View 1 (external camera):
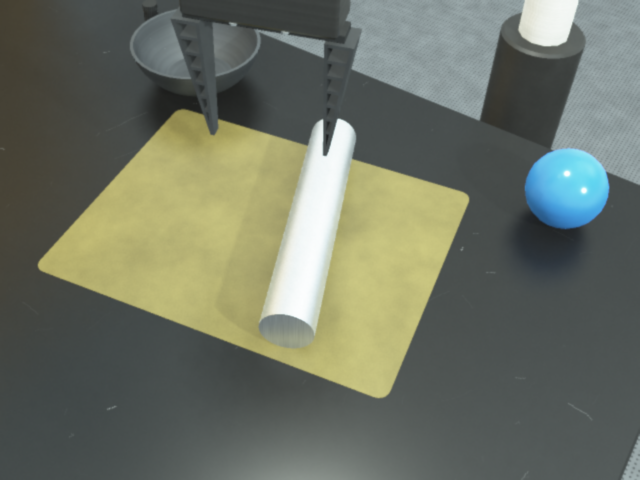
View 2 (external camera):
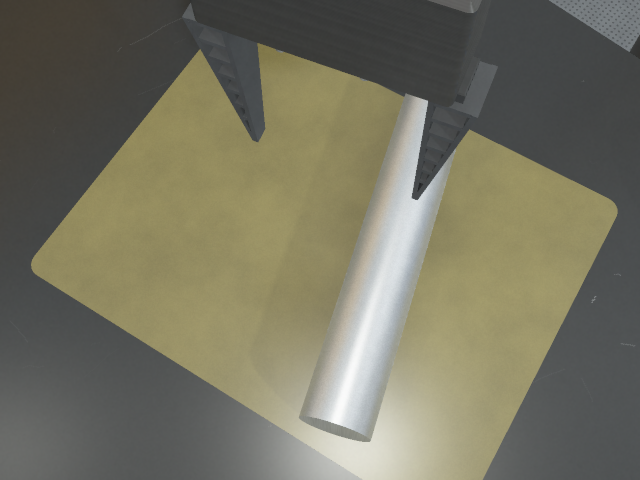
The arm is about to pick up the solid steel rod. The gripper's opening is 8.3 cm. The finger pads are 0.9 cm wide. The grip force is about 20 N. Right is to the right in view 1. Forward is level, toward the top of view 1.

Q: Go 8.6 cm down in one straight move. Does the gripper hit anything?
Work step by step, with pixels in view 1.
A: Path of the gripper's tip: (269, 141) to (272, 222)
Height above the table: 9.1 cm to 0.6 cm
After 5.3 cm, a finger hits the solid steel rod at (320, 207).
Answer: Yes.
